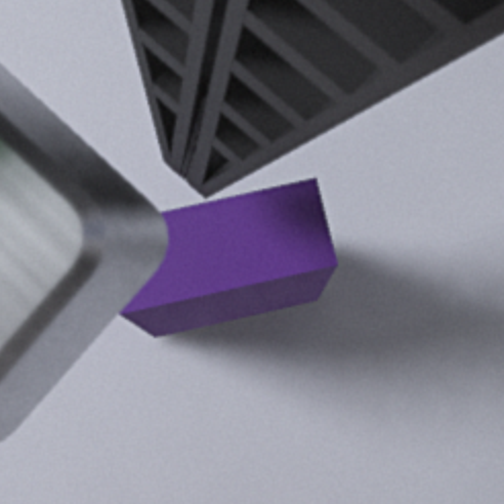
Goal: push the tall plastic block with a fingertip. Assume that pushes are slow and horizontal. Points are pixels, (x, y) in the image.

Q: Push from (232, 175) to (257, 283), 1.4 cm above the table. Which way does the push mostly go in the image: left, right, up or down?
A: down

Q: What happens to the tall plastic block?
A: It slides, and turns clockwise by about 40° (seen from above).
